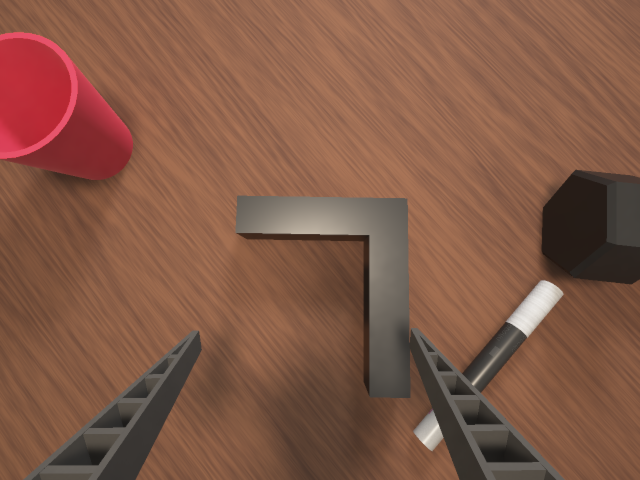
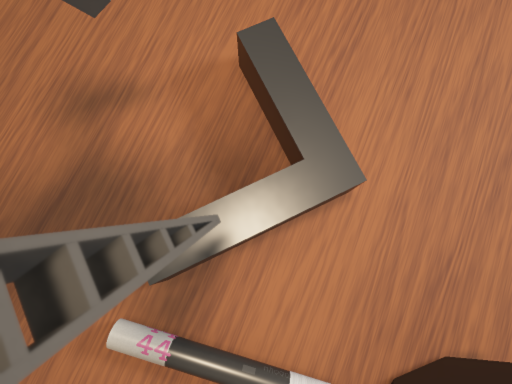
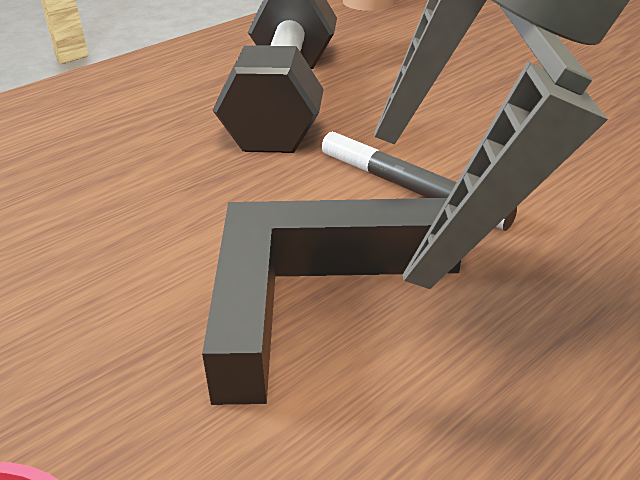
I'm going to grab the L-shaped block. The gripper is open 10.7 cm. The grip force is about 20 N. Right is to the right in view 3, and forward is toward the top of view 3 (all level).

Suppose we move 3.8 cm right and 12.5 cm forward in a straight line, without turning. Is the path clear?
Yes
